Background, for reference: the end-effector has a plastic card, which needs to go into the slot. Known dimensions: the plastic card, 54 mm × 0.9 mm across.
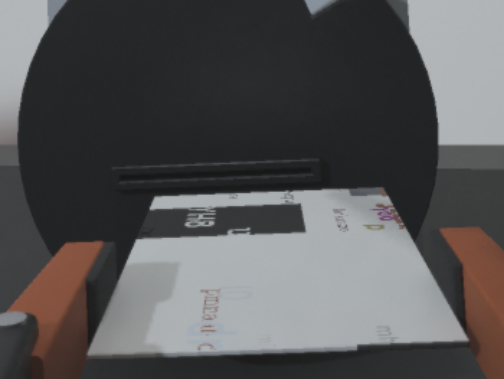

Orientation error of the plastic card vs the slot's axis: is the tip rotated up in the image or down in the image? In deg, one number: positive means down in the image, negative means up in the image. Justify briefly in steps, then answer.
Tip at (268, 193)
50 mm back along its center line: (272, 265)
If it were straight, that would be at (271, 265)
The difference has a component of 0.1 px up in the image
At about 5.64 px/mm, that's 0.1 / 5.64 = 0.0 mm
Its back end leans asin(0.0 / 50) = 0° that way
Answer: 0
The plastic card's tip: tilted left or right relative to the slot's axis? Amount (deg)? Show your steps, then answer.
Tip at (268, 193)
50 mm back along its center line: (272, 265)
If it were straight, that would be at (271, 265)
The difference has a component of 1.0 px right
At about 5.53 px/mm, that's 1.0 / 5.53 = 0.2 mm
Its back end leans asin(0.2 / 50) = 0° that way
Answer: 0°
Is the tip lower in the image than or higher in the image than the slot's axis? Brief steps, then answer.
Tip at (268, 193), slot at (215, 175)
Gap along the axis ≈ 41.8 mm
Pushed straight in, it lands at (267, 155)
Its miss has a component of 20.3 px up in the image
Scale that way ≈ 3.58 px/mm
Offset = 20.3 / 3.58 = 5.7 mm
Answer: Higher
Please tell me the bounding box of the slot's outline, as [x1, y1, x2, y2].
[123, 169, 308, 181]
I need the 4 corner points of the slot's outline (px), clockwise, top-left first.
(123, 176), (308, 169), (308, 174), (123, 181)
